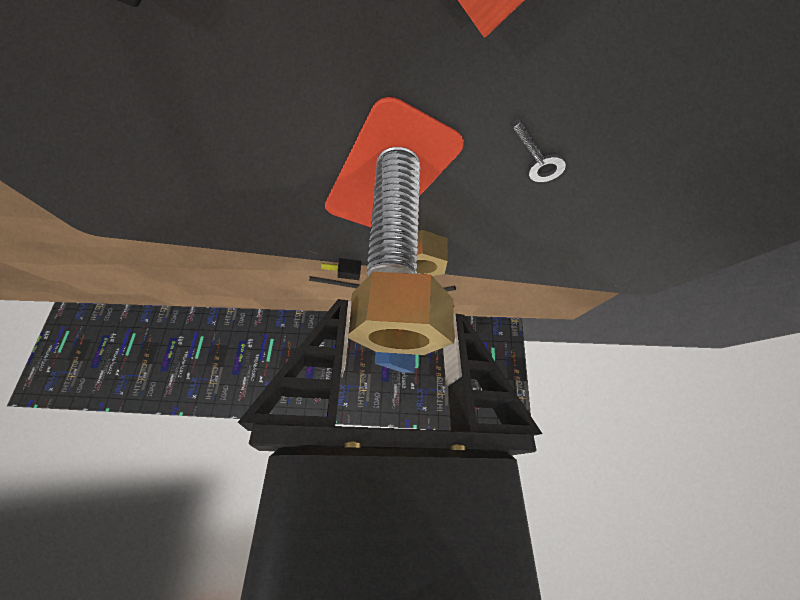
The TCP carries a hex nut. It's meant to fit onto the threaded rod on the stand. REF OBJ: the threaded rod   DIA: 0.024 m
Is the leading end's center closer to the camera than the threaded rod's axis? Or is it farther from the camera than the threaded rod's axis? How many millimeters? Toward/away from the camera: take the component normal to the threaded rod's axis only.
Closer, 4.9 mm
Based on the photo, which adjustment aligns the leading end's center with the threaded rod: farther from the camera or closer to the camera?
Farther
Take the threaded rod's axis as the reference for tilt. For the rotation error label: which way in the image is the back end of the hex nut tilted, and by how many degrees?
Left, 1.7°
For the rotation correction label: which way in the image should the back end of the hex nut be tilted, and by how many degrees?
Right, 1.7°
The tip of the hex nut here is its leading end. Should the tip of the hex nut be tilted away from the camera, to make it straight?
No
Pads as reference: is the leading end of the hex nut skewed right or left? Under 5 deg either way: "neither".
neither
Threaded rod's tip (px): [391, 277]
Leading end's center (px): [402, 295]
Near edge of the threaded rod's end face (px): [391, 266]
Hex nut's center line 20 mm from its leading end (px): [399, 339]
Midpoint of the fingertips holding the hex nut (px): [399, 314]
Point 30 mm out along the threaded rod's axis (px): [387, 341]
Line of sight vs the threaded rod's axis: 66.0 deg
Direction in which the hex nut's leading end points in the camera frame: [0.07, -0.90, 0.44]
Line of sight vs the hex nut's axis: 63.1 deg
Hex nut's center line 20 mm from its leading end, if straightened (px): [400, 340]
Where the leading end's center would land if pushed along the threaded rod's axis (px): [403, 273]
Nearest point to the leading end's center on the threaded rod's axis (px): [390, 298]
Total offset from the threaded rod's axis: 7.3 mm
